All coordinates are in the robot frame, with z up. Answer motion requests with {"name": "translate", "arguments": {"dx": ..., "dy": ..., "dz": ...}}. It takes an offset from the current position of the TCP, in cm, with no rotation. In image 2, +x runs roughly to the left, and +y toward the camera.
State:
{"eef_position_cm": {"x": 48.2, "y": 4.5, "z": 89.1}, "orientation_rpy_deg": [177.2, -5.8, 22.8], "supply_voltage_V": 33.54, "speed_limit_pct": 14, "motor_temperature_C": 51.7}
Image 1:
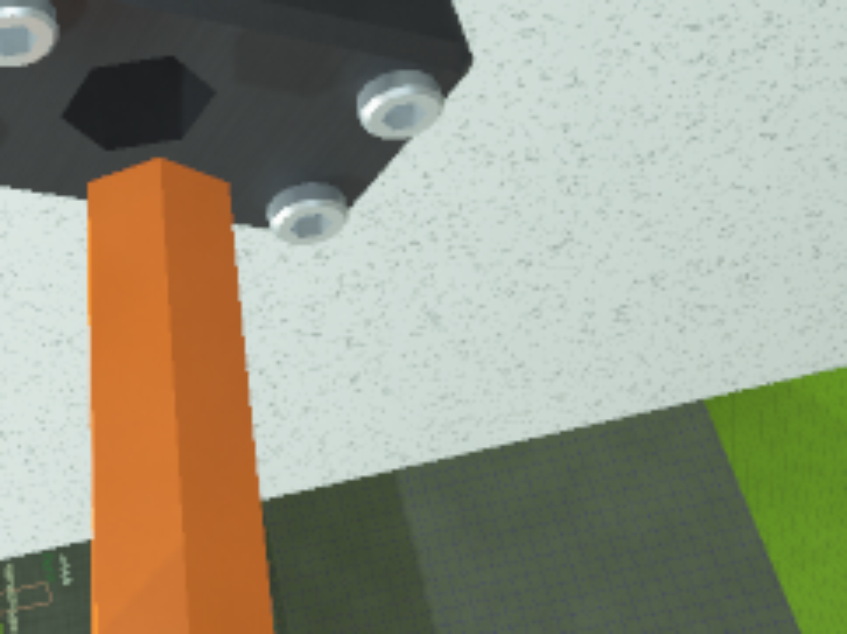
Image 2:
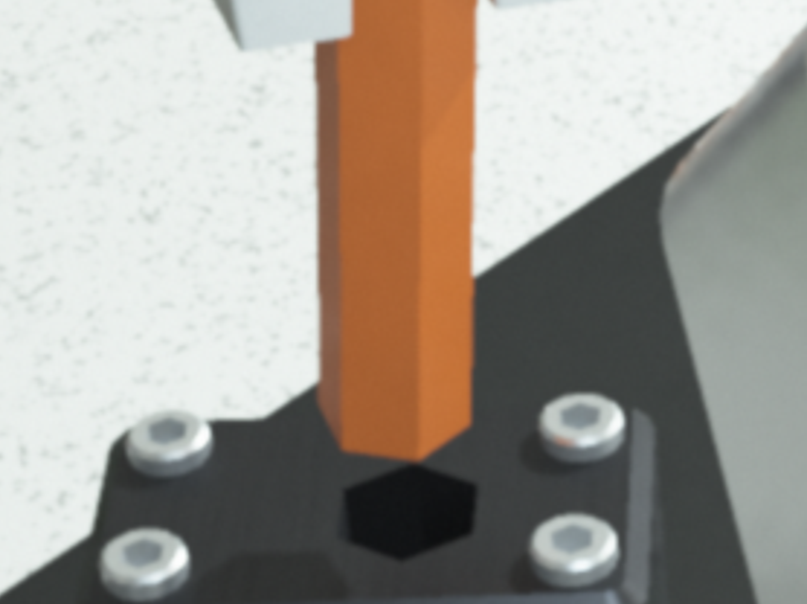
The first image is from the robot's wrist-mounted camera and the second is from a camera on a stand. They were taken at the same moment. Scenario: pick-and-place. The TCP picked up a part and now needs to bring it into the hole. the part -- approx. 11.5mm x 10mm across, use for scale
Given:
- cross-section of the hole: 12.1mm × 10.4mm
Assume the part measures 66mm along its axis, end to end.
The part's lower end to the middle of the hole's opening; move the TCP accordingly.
{"name": "translate", "arguments": {"dx": 0.0, "dy": 0.0, "dz": -0.9}}
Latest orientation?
[177.2, -5.8, 22.8]
